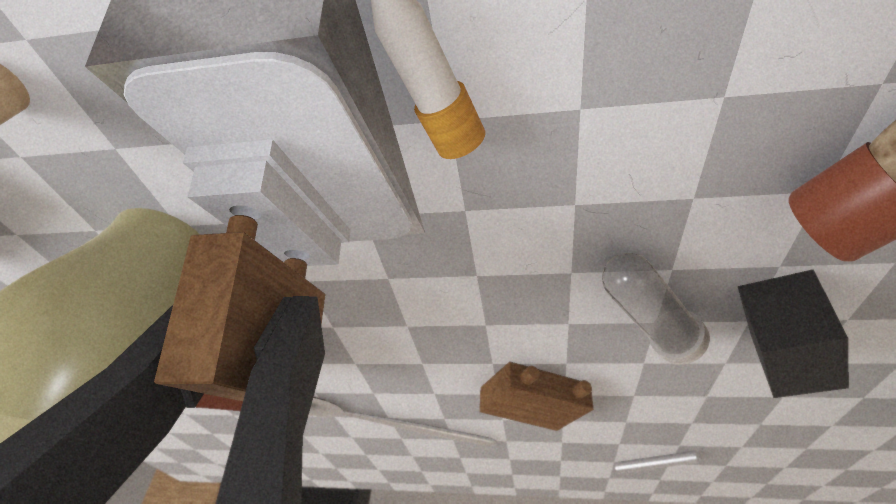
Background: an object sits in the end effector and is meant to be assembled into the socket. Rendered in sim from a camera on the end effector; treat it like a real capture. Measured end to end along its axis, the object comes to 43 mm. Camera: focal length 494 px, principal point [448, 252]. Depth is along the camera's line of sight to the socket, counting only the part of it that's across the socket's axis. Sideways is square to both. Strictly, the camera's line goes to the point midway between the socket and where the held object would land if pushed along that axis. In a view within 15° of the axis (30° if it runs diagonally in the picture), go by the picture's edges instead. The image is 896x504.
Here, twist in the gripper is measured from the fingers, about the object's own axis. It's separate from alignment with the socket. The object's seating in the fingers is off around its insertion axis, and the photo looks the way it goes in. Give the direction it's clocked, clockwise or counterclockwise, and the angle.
counterclockwise, 10.0°
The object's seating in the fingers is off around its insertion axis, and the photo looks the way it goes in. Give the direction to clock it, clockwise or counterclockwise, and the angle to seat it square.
clockwise, 10.0°
